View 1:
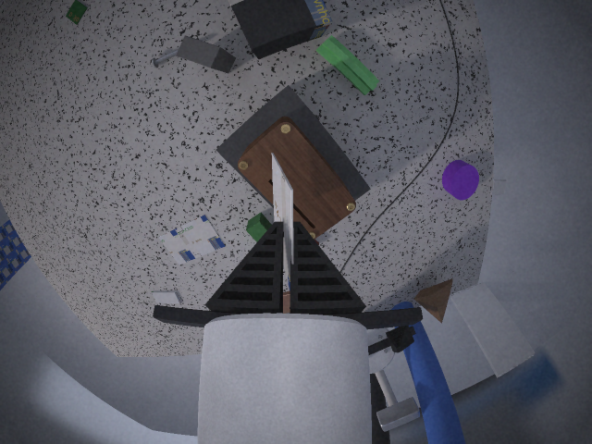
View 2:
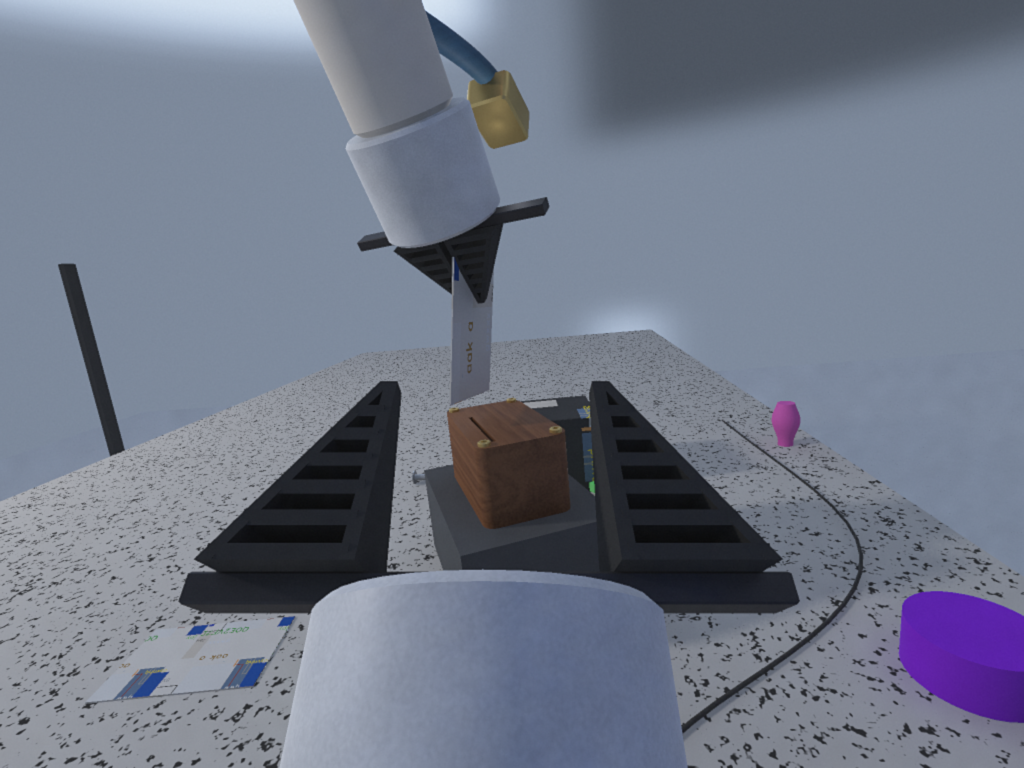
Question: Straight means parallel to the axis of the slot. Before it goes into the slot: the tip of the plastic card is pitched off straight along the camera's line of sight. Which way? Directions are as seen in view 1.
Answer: Away from the lens
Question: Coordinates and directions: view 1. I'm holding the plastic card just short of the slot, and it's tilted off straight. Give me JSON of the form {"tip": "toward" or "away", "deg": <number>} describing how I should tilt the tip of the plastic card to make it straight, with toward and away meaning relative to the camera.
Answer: {"tip": "toward", "deg": 4}
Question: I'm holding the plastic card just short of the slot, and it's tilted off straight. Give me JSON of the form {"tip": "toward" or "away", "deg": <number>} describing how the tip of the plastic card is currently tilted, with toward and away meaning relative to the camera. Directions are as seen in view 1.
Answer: {"tip": "away", "deg": 4}
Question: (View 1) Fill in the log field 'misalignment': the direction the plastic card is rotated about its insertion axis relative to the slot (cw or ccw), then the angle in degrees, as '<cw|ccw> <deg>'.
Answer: cw 40
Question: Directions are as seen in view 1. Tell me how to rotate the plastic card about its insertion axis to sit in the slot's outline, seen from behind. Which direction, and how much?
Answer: Counterclockwise, 40 degrees
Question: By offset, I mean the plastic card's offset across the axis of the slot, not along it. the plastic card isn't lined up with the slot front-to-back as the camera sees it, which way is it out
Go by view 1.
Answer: forward, toward the camera
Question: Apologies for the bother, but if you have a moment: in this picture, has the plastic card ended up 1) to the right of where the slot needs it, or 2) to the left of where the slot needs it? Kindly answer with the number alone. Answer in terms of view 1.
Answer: 2
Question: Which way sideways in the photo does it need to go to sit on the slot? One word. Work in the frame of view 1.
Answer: right
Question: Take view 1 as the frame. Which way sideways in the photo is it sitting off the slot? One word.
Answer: left
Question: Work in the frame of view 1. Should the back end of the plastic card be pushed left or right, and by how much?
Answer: Left, 7°
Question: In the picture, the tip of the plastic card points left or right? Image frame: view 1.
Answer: left
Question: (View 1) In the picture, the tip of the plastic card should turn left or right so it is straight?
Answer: right
